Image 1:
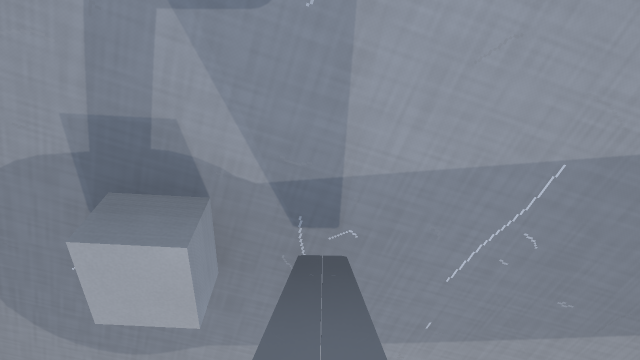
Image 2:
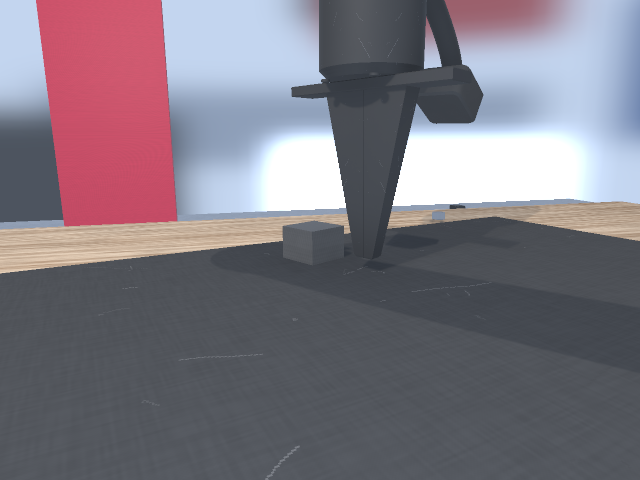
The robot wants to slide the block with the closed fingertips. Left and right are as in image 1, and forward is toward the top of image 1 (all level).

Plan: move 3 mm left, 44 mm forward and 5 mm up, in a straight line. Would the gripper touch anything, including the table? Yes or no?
No

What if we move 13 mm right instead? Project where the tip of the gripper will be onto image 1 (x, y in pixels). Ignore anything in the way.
(365, 264)

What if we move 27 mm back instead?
(322, 325)

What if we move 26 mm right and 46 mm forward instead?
(435, 119)

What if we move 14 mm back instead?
(322, 297)

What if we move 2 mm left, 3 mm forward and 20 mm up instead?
(313, 311)
